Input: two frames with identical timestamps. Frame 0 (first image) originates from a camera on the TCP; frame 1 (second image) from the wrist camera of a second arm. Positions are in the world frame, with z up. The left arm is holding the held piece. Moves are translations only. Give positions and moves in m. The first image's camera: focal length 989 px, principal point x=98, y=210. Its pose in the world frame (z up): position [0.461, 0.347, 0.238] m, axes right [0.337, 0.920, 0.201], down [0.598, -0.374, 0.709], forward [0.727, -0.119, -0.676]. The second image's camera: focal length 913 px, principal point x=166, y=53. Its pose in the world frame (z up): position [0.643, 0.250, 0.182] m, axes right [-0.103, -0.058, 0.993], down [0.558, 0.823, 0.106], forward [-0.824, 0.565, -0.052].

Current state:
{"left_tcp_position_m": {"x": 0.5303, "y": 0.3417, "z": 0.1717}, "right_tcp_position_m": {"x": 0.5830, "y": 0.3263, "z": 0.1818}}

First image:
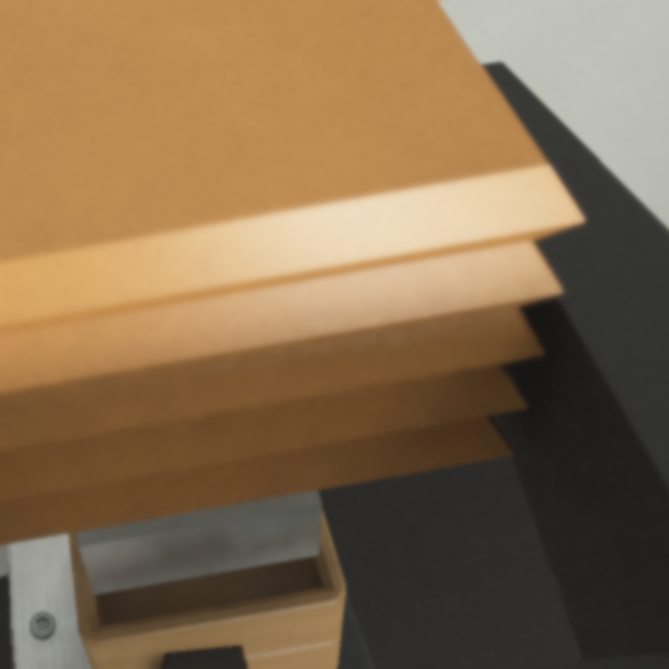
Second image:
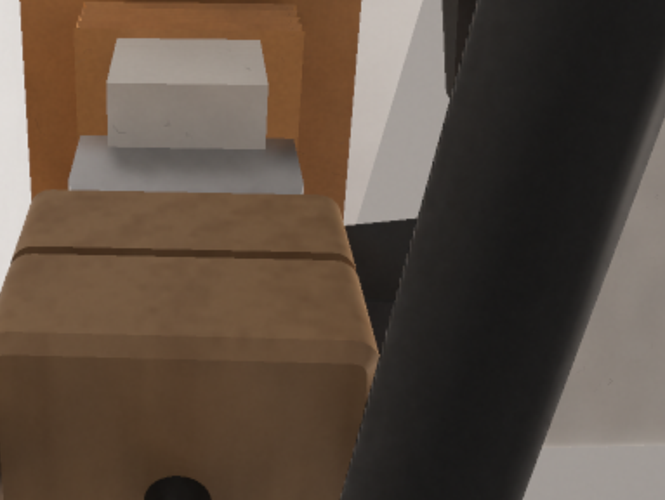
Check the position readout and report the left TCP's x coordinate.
0.5303 m
